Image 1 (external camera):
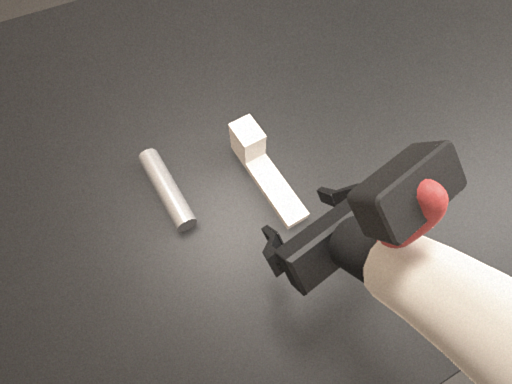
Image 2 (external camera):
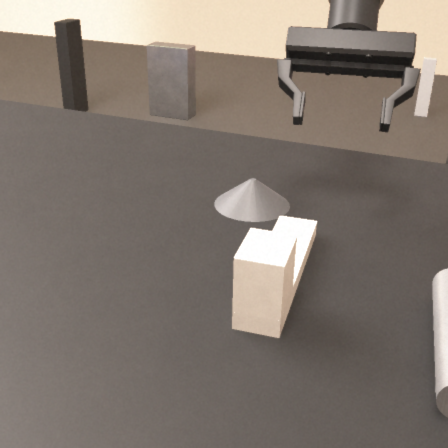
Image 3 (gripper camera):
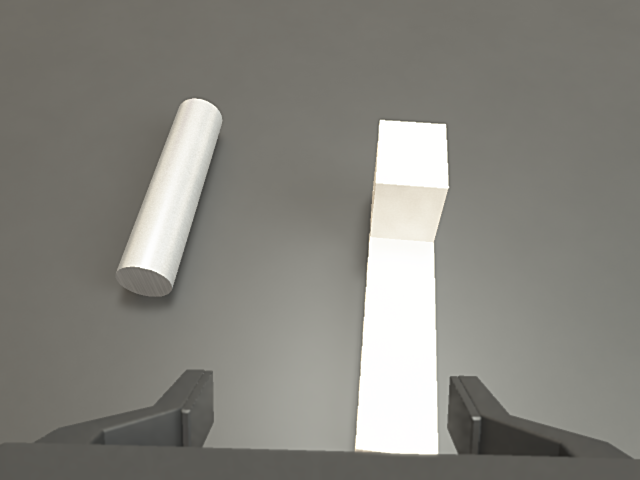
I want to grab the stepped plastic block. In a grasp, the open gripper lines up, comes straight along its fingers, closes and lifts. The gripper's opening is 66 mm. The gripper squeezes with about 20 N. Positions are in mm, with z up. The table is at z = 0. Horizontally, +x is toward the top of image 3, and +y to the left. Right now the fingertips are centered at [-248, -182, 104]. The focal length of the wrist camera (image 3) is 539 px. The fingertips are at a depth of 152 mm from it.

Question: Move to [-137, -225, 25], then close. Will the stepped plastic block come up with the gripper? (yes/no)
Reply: no
